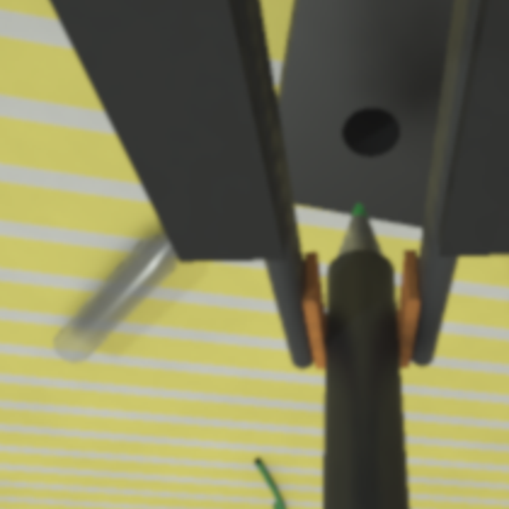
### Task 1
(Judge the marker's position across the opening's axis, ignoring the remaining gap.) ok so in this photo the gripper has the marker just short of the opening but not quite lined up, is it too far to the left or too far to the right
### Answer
too far to the left
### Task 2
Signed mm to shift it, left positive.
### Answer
-3.7 mm
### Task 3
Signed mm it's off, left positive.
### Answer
3.7 mm
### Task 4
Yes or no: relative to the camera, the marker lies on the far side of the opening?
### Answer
Yes
